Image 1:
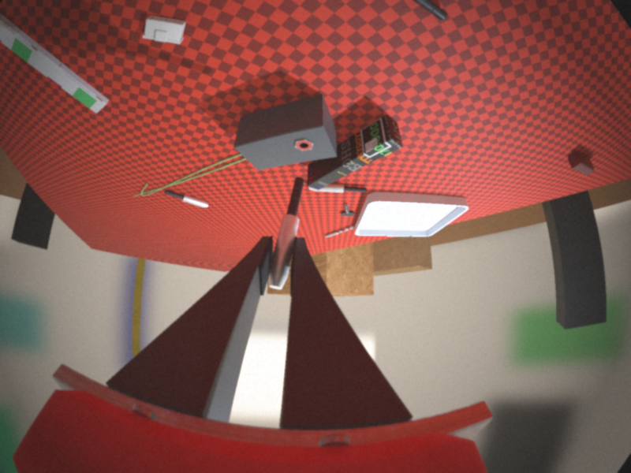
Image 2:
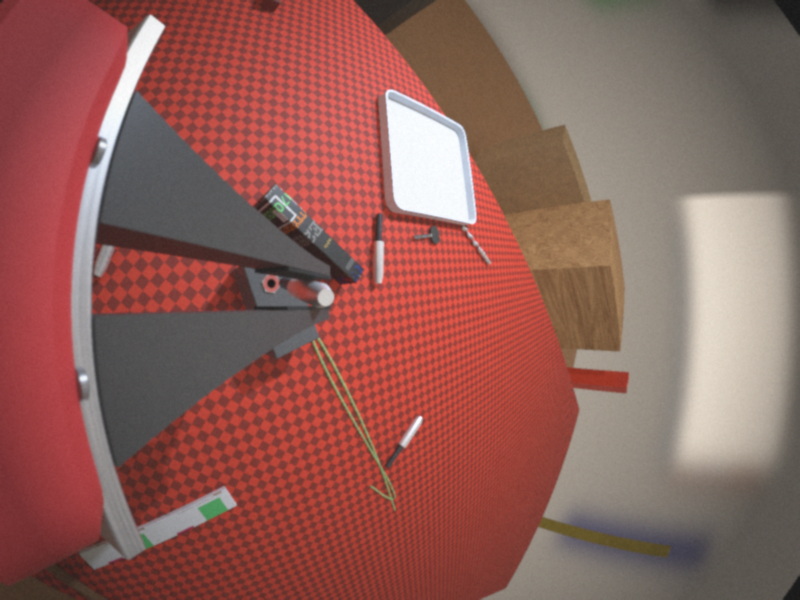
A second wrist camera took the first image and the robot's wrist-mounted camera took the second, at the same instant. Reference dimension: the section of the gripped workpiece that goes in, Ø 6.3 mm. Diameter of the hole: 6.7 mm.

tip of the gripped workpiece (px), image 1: (300, 178)
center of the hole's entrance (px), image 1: (304, 145)
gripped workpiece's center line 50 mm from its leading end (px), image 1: (283, 250)
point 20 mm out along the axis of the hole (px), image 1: (303, 168)
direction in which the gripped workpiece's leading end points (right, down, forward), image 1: [0.17, -0.91, 0.39]
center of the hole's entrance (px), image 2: (271, 283)
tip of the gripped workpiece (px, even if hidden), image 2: (283, 282)
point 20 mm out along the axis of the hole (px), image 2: (282, 281)
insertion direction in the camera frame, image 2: [-0.67, 0.00, 0.75]
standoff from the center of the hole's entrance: 29.6 mm
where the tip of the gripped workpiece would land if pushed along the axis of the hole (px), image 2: (267, 285)
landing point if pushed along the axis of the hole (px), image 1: (301, 143)
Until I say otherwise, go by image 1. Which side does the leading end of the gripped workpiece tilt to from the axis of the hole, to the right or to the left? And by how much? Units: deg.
right, 9°
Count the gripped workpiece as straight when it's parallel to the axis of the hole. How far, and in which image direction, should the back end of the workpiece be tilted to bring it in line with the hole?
9° to the right
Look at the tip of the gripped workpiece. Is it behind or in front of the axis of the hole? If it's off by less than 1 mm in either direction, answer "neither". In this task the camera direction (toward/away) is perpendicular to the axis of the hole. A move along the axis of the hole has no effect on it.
in front
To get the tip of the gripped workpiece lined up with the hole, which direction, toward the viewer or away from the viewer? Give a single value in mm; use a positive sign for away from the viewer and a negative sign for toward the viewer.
2.9
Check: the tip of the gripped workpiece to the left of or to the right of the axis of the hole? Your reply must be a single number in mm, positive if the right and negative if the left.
-1.7
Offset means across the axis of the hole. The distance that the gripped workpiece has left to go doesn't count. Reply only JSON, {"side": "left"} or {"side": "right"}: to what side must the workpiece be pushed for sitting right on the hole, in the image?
{"side": "right"}
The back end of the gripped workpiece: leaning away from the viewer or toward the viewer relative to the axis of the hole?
toward
